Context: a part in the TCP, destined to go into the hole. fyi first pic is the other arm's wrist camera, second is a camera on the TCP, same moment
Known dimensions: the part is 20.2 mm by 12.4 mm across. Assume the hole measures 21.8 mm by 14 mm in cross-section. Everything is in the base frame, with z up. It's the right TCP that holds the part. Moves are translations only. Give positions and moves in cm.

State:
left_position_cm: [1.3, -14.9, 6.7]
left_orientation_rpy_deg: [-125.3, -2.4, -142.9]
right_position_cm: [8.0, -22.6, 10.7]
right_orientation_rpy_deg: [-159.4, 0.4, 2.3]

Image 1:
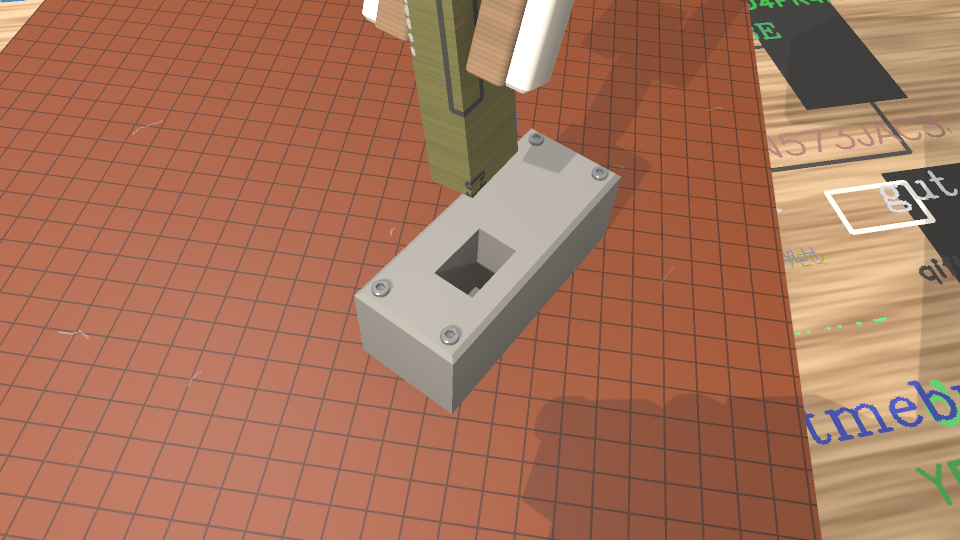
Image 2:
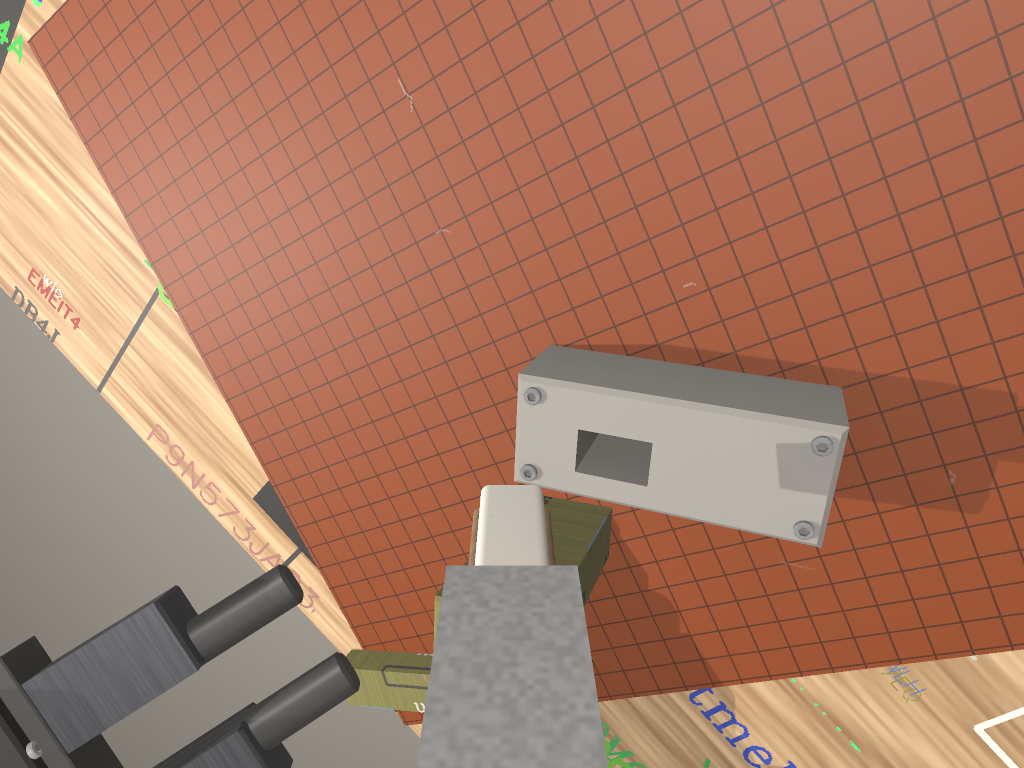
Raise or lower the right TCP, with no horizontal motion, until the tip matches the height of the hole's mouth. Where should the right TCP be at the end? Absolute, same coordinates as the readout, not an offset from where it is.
[8.0, -22.6, 6.7]

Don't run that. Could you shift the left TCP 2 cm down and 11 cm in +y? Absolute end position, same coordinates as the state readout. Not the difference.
[1.3, -3.9, 4.7]
